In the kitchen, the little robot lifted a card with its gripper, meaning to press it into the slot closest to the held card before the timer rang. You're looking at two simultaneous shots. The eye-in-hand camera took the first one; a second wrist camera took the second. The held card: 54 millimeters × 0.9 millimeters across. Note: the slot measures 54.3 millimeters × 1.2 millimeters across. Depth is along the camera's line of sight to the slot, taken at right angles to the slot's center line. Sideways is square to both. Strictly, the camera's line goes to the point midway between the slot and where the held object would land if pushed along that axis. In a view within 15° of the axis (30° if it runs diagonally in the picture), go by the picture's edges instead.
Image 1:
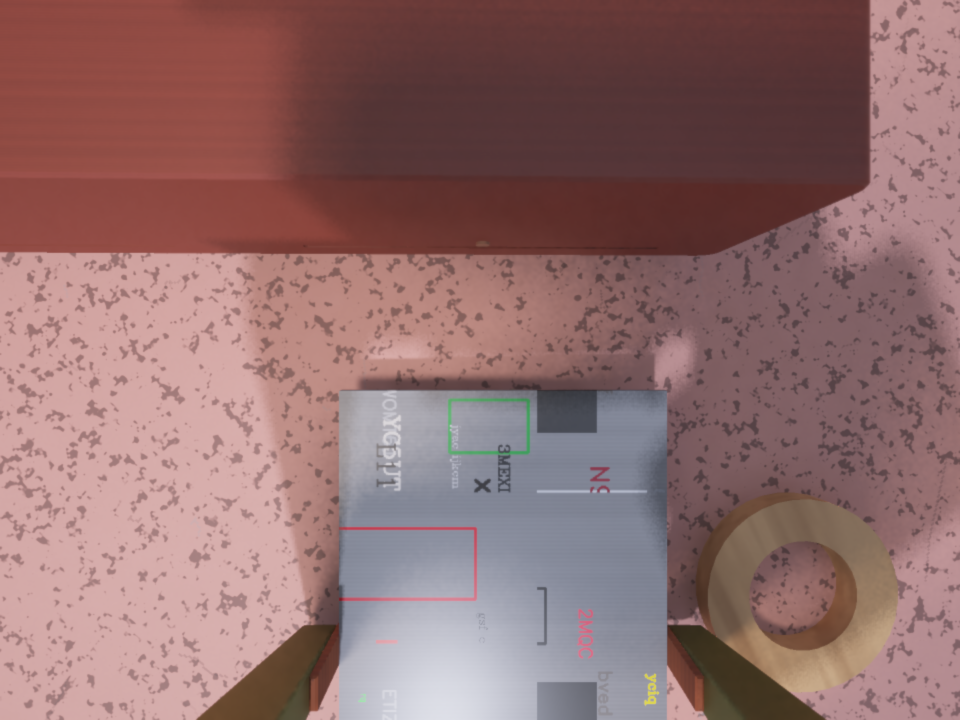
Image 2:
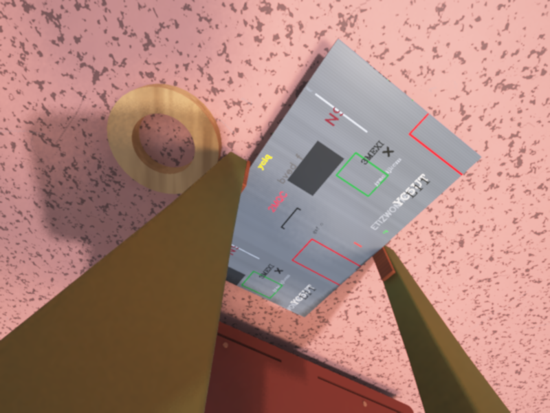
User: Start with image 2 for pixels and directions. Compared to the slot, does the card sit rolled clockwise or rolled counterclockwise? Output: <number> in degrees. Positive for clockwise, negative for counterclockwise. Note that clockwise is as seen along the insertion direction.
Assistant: -1.4

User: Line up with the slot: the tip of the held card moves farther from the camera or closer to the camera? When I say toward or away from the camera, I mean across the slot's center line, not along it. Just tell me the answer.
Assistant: closer

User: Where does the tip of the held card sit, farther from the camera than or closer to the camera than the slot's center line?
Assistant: farther

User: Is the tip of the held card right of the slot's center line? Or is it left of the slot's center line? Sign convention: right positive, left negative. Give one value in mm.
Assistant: -6

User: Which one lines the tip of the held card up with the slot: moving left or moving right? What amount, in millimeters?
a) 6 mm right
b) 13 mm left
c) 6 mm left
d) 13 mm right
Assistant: a
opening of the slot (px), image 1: (482, 247)
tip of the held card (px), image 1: (502, 389)
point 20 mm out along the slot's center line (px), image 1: (482, 377)
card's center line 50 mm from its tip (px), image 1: (502, 691)
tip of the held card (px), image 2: (248, 290)
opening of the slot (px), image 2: (226, 337)
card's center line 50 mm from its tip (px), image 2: (330, 199)
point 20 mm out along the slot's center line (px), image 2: (252, 310)
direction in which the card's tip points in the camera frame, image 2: [-0.56, 0.70, 0.44]
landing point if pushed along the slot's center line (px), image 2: (221, 321)
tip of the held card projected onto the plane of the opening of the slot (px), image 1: (502, 255)
